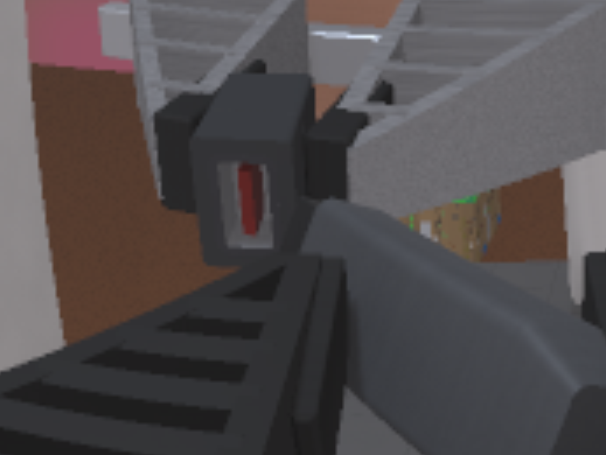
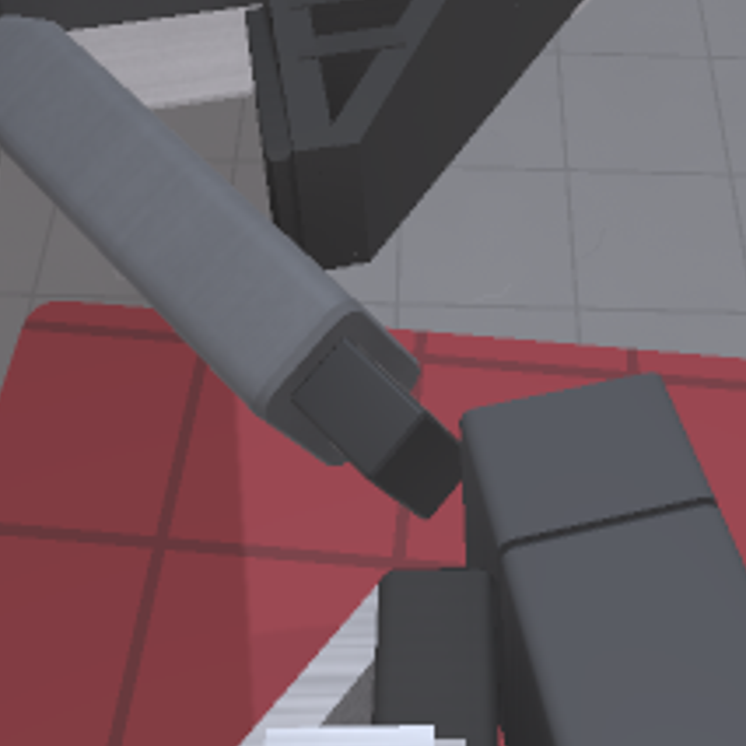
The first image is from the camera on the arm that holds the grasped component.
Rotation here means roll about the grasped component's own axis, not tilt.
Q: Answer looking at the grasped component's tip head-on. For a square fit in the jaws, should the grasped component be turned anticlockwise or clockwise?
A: clockwise
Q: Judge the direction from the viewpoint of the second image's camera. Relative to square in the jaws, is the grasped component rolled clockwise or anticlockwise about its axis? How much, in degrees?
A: anticlockwise, 24°
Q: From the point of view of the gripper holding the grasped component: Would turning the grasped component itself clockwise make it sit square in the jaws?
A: no
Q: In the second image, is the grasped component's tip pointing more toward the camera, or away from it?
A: toward
